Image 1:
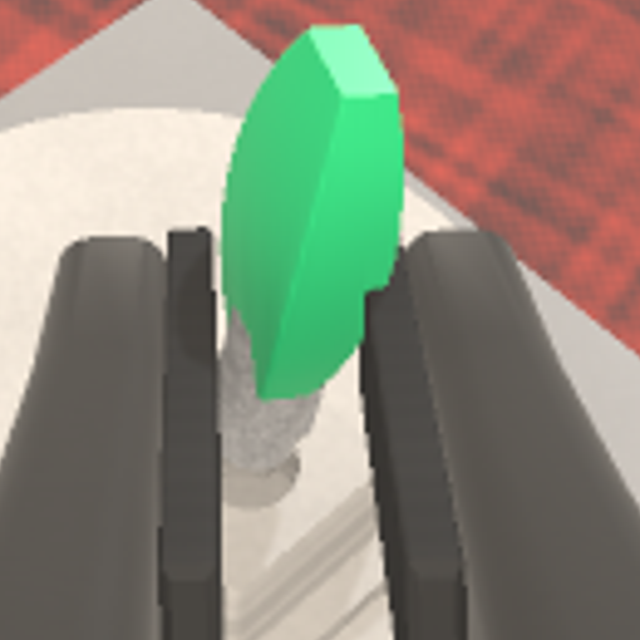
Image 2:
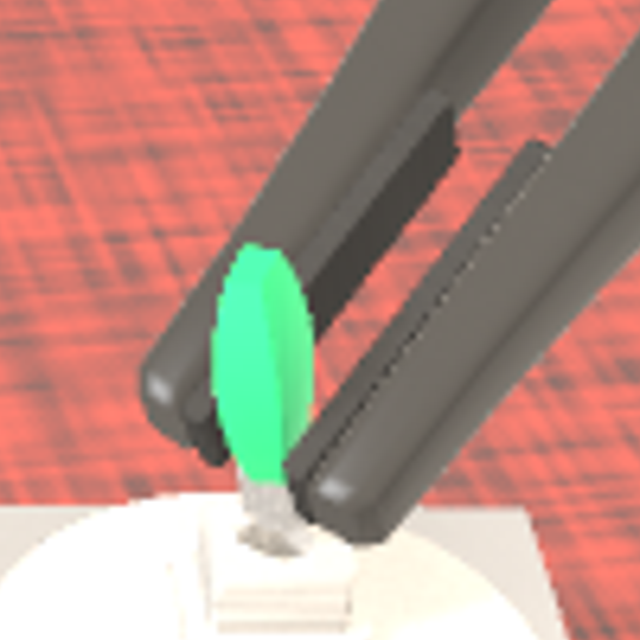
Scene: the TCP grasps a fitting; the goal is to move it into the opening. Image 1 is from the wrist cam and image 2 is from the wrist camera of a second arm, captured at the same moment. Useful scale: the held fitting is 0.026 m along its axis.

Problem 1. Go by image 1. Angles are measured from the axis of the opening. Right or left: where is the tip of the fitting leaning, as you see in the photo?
left
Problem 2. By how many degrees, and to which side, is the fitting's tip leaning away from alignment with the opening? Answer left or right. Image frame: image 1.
9.1 degrees, left
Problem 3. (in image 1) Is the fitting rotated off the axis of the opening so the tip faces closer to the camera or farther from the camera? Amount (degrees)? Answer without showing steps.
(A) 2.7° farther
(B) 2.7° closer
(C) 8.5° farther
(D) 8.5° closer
D
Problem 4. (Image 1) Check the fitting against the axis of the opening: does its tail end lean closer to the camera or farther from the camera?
Farther
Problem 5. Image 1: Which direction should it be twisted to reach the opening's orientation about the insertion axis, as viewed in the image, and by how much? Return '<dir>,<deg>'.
counterclockwise,25.4
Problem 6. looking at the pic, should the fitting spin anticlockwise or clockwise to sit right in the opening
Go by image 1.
anticlockwise
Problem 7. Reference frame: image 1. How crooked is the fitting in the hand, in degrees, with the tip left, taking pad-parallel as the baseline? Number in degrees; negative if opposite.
13.1
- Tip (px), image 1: (248, 433)
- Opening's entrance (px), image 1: (246, 461)
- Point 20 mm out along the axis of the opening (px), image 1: (260, 213)
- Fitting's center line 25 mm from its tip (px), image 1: (349, 68)
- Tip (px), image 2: (283, 513)
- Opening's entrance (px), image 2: (279, 537)
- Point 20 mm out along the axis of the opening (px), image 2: (310, 345)
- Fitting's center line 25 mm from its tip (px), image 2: (252, 271)
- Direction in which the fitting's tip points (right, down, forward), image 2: [0.21, 0.78, 0.59]
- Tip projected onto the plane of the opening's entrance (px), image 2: (279, 536)
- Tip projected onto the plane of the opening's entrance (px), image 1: (247, 462)
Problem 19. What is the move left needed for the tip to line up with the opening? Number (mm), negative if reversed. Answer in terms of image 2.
0
